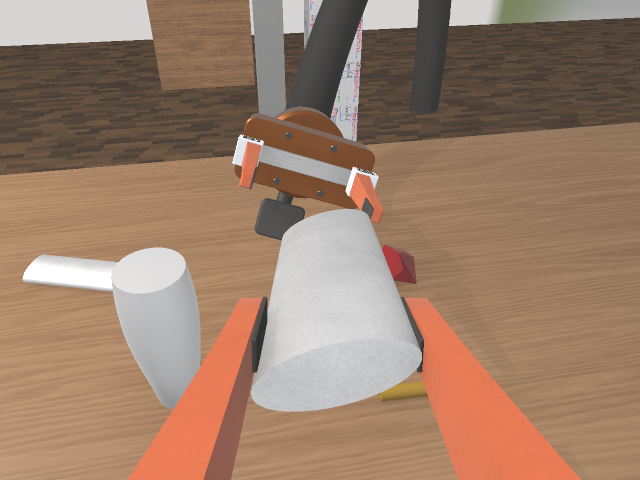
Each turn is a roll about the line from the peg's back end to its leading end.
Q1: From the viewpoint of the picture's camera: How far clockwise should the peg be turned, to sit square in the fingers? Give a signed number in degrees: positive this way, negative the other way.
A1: 17
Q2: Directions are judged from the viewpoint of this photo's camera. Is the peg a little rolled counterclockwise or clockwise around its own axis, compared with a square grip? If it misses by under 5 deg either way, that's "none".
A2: counterclockwise
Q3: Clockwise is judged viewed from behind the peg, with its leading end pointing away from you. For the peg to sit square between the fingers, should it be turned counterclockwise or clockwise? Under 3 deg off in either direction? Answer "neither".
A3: clockwise
